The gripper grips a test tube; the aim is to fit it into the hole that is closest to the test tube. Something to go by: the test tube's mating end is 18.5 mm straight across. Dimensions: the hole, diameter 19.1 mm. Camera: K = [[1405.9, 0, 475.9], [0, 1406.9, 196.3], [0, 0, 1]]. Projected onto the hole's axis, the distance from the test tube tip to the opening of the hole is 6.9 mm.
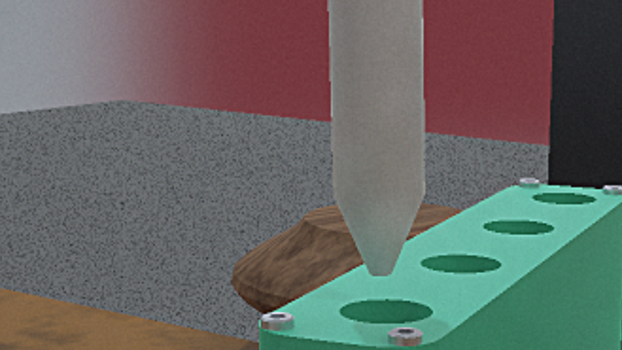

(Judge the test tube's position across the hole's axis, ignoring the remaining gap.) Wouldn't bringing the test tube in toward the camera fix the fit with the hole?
Yes
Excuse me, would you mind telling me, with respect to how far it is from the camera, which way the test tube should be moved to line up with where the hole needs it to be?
Nearer the camera
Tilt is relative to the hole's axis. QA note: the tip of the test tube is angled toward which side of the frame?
Right
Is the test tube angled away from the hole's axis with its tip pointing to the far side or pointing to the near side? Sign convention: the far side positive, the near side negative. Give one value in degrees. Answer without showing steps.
+3
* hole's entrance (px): [386, 311]
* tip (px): [380, 273]
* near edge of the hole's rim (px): [386, 323]
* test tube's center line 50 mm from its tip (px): [376, 29]
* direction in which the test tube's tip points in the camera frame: [0.00, 0.97, 0.23]
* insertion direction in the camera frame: [-0.03, 0.98, 0.18]
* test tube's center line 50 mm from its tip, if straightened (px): [384, 28]
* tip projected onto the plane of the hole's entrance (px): [380, 306]
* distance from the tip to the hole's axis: 4 mm
